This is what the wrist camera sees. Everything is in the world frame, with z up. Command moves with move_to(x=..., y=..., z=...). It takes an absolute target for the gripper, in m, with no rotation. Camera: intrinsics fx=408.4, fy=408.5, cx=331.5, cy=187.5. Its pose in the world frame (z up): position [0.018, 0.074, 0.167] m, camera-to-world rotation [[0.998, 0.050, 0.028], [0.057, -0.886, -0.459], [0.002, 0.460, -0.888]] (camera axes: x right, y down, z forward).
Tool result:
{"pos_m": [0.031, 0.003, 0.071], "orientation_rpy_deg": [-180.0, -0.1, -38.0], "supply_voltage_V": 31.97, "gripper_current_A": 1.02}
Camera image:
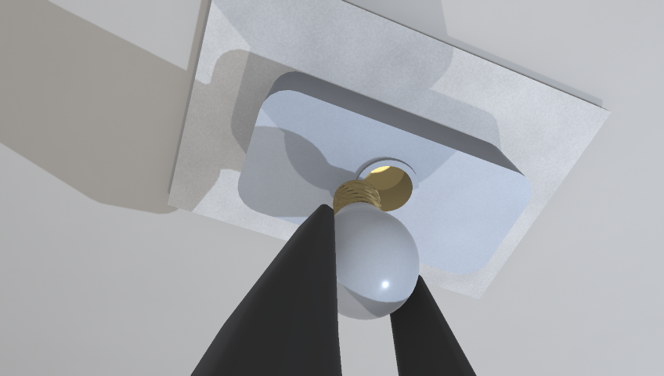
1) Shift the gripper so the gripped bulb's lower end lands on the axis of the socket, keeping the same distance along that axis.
move_to(x=0.042, y=0.007, z=0.071)
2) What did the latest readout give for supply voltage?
31.97 V
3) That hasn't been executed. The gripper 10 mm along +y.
move_to(x=0.031, y=0.013, z=0.071)
